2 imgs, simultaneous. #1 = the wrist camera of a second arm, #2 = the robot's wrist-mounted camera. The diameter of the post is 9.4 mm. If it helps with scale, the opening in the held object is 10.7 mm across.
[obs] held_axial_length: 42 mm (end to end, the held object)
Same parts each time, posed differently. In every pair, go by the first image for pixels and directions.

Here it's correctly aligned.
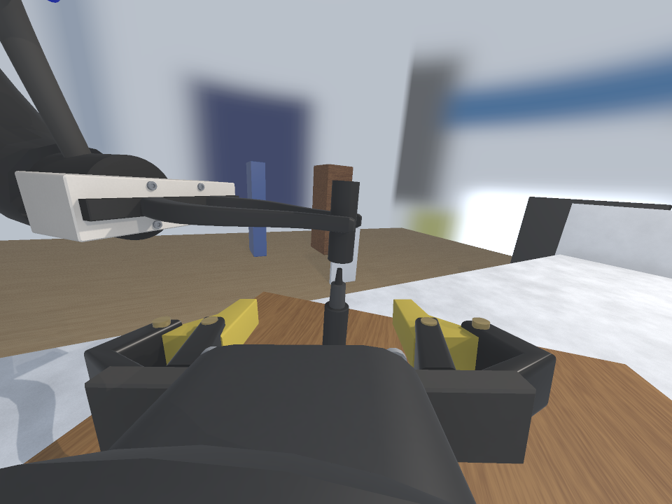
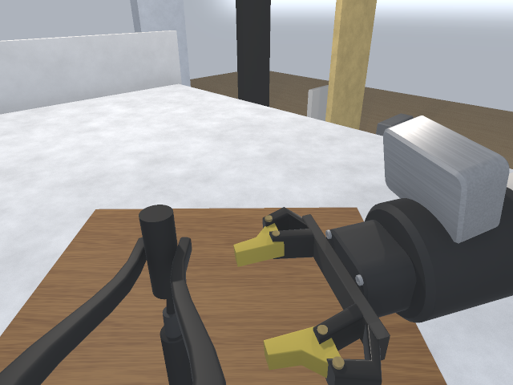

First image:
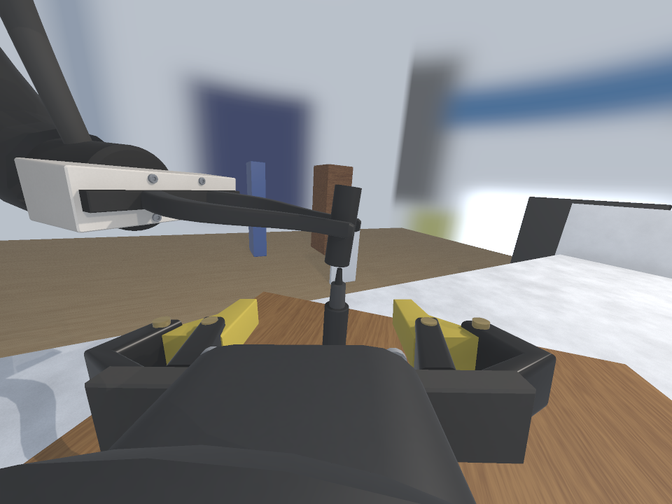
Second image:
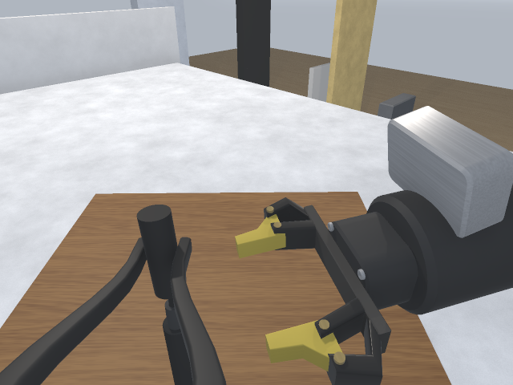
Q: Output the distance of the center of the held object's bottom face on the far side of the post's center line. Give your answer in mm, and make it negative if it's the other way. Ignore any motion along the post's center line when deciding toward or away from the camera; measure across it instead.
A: 0
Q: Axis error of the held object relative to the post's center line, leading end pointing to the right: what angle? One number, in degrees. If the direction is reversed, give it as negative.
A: -4
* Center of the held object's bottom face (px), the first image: (336, 263)
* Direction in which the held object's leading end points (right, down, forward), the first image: [-0.14, 0.96, 0.25]

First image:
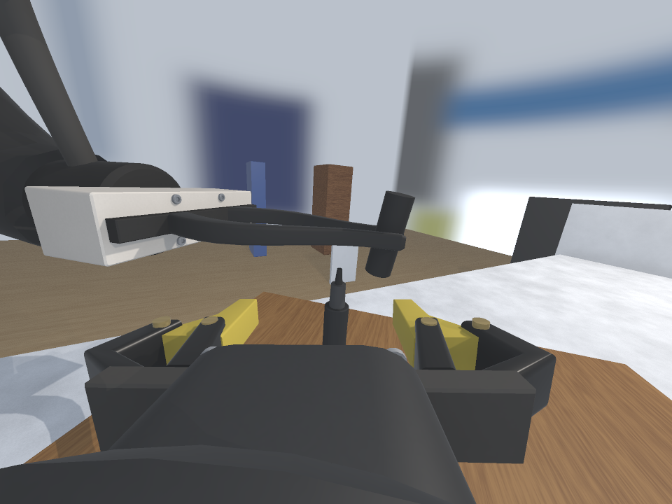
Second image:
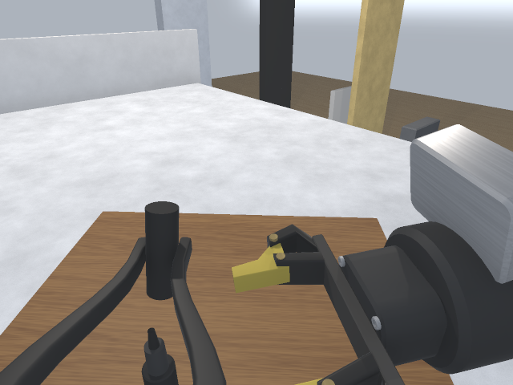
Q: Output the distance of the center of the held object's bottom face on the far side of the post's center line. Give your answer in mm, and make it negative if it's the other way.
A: -2
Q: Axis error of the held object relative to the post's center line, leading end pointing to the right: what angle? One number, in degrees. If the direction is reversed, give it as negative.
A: -8
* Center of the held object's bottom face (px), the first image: (377, 271)
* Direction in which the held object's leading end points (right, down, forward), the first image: [-0.19, 0.91, 0.38]

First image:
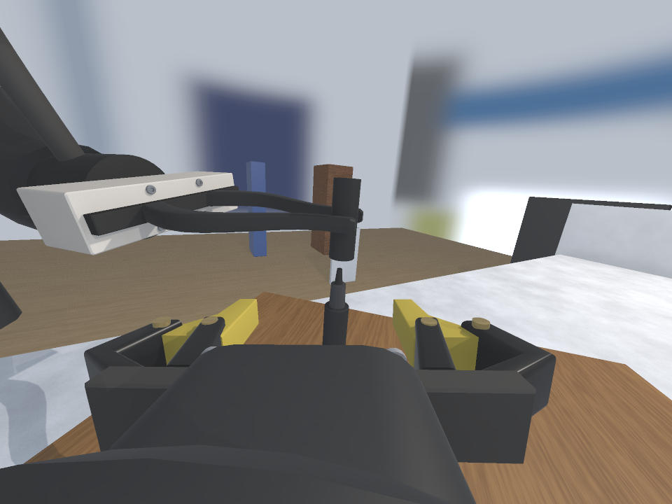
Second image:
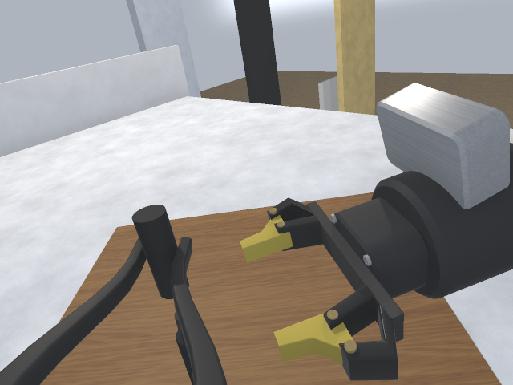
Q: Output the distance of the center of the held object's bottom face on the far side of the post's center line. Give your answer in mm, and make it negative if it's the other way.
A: 0
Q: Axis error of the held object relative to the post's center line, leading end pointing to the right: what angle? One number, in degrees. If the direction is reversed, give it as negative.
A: 0
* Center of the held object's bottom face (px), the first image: (341, 257)
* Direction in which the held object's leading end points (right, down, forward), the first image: [-0.07, 0.96, 0.27]

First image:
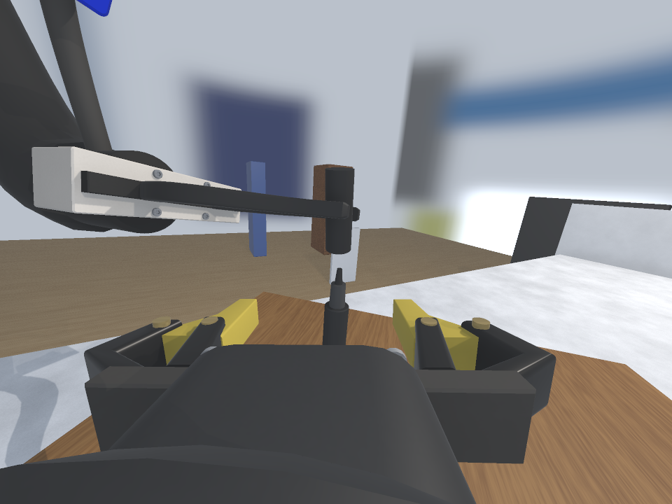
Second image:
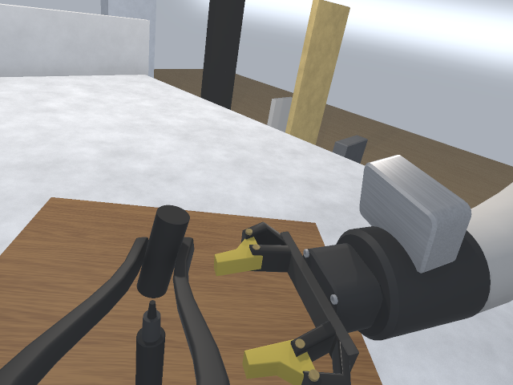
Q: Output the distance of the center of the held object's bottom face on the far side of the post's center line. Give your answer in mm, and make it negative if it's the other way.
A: 1
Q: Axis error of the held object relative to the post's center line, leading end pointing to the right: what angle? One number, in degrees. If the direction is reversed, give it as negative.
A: 3
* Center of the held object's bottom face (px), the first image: (338, 249)
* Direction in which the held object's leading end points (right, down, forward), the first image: [-0.01, 0.90, 0.43]

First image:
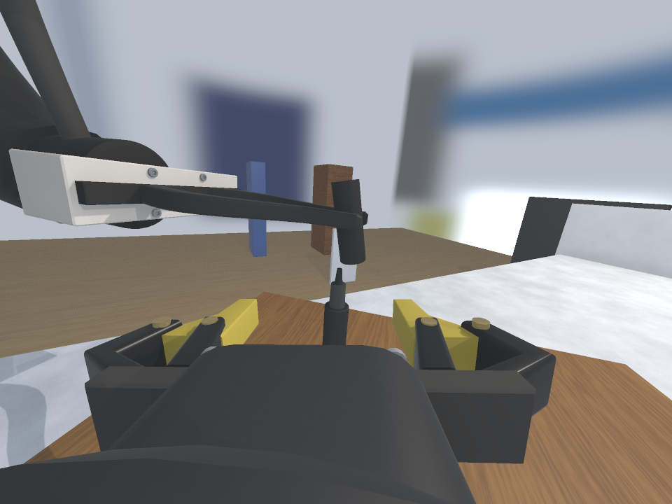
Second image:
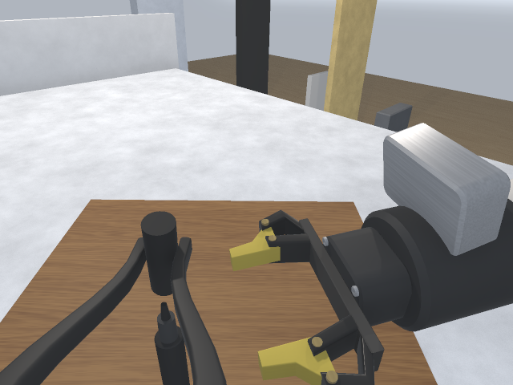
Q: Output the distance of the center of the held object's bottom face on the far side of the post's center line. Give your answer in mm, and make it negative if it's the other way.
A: -2
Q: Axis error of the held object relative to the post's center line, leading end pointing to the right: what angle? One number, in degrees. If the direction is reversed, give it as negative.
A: 10
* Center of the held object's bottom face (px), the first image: (353, 260)
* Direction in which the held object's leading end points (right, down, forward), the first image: [0.12, 0.95, 0.29]
